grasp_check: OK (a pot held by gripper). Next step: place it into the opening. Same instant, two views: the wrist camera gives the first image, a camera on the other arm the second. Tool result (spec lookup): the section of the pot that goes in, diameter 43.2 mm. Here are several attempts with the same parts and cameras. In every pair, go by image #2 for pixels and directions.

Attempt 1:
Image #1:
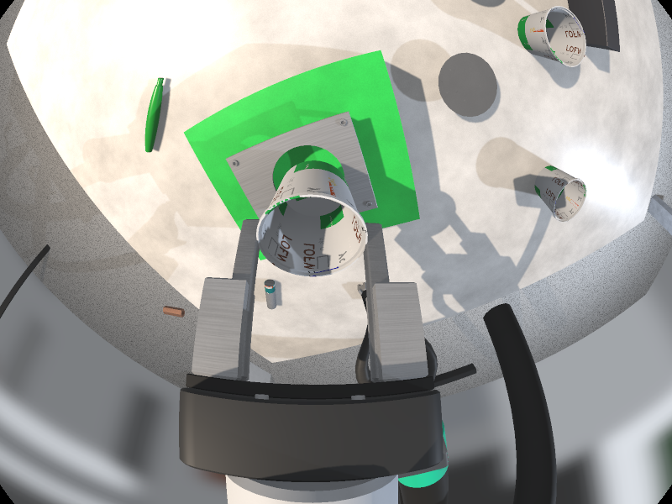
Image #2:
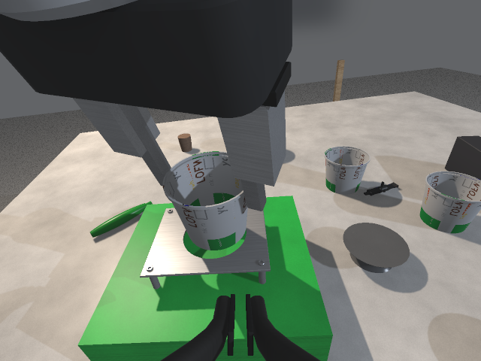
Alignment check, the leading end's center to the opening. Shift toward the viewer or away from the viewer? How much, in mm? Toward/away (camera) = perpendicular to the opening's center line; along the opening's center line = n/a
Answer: away, 4.7 mm
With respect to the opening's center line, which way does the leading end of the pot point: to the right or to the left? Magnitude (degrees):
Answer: right, 1°
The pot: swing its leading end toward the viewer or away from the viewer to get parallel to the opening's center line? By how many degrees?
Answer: toward, 6°
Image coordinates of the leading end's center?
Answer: (217, 226)
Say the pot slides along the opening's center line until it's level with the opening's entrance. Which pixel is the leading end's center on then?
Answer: (219, 236)
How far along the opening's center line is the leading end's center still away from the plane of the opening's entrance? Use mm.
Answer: 11.2 mm

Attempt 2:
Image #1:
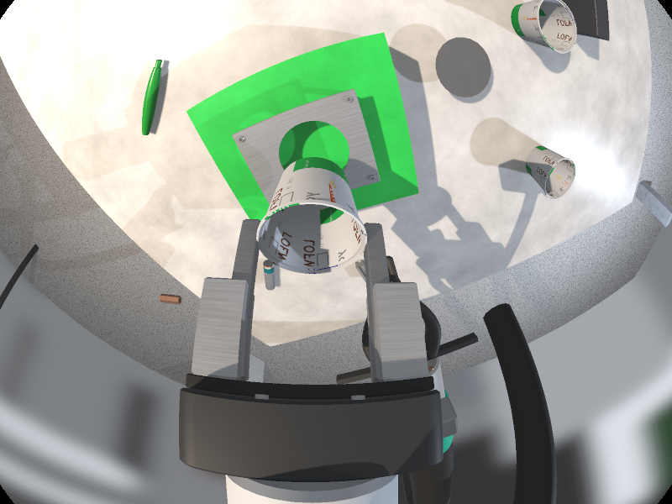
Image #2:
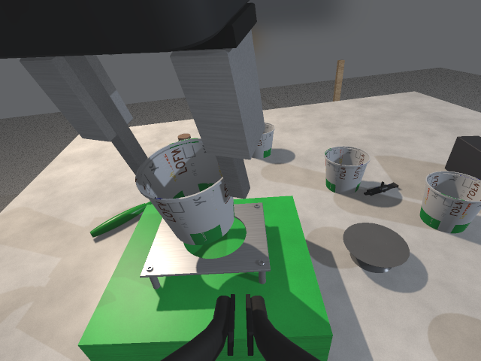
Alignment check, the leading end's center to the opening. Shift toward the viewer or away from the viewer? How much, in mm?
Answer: away, 10.0 mm
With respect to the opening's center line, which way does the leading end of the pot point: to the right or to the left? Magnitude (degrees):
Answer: right, 5°
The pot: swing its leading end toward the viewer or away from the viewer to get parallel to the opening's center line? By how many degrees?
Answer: toward, 7°
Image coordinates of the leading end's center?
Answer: (203, 218)
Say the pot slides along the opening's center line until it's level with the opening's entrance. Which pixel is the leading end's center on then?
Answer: (208, 244)
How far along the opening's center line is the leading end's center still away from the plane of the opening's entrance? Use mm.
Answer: 25.1 mm

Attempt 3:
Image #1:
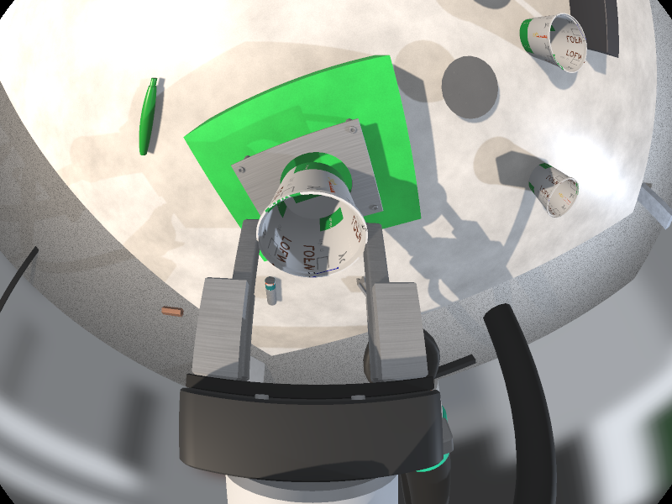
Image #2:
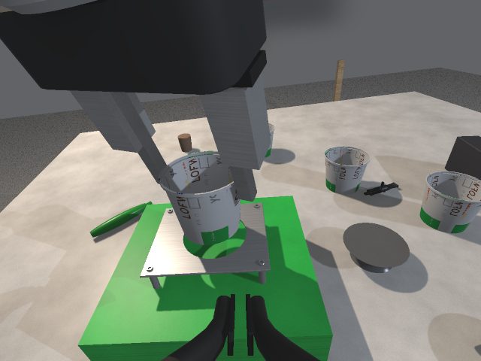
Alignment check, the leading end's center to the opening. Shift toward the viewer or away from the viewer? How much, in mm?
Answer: toward, 1.0 mm
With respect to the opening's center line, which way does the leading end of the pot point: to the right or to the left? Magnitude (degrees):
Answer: 0°
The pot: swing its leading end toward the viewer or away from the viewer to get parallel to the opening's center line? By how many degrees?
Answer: 0°
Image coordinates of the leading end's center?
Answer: (211, 223)
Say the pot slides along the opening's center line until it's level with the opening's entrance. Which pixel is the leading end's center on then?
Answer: (213, 232)
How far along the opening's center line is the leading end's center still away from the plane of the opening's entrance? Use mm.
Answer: 9.6 mm

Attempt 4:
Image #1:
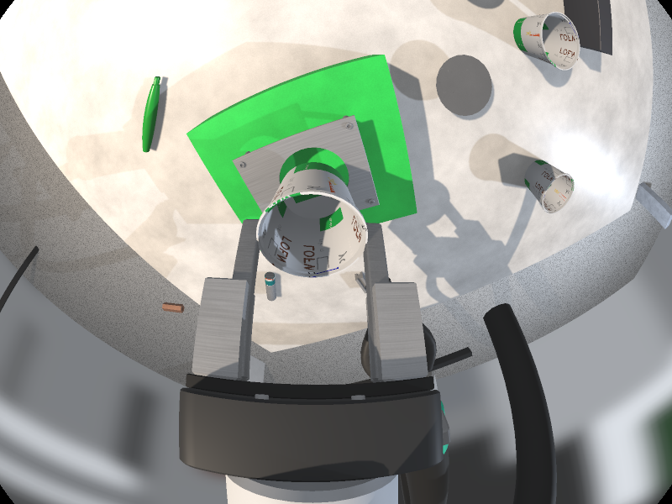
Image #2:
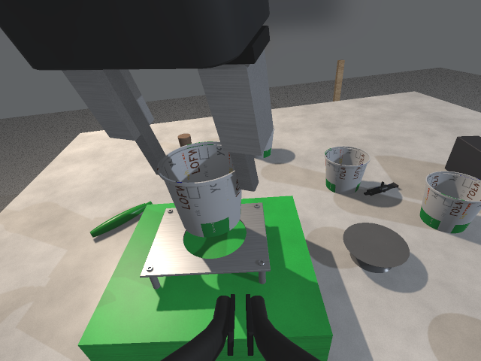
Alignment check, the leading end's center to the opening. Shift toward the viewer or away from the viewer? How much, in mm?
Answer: 0.0 mm
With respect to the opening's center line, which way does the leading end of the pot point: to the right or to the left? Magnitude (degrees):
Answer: 0°
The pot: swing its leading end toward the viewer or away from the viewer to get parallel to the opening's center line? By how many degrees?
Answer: 0°
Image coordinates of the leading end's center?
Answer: (211, 216)
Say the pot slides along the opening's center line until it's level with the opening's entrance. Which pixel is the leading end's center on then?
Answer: (214, 233)
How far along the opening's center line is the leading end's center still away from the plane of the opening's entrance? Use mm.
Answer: 17.7 mm

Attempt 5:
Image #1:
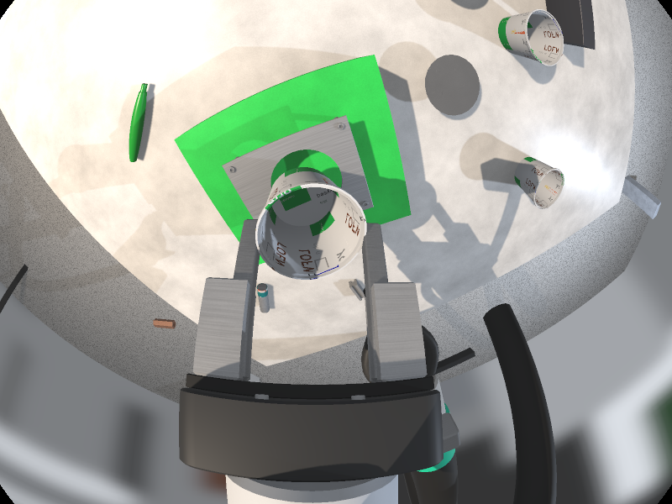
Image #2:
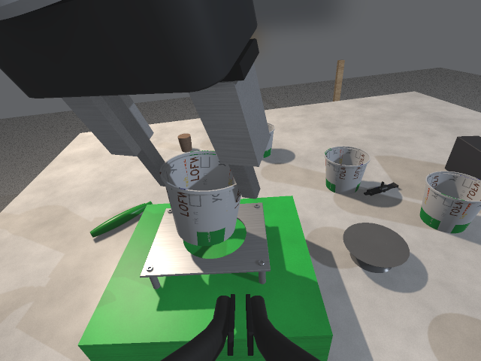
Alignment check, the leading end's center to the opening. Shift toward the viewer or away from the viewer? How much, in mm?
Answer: away, 2.5 mm
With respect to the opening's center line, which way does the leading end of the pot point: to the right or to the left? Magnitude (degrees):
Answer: left, 7°
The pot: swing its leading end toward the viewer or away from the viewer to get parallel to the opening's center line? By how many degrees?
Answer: away, 1°
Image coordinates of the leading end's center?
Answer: (206, 225)
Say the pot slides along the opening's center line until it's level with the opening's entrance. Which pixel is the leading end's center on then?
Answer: (208, 237)
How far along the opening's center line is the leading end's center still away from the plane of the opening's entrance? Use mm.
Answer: 12.5 mm
